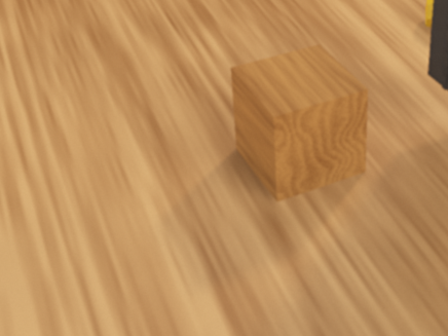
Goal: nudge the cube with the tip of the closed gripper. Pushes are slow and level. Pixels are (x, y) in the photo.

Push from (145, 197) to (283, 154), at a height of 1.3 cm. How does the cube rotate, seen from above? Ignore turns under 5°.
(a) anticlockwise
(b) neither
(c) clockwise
a
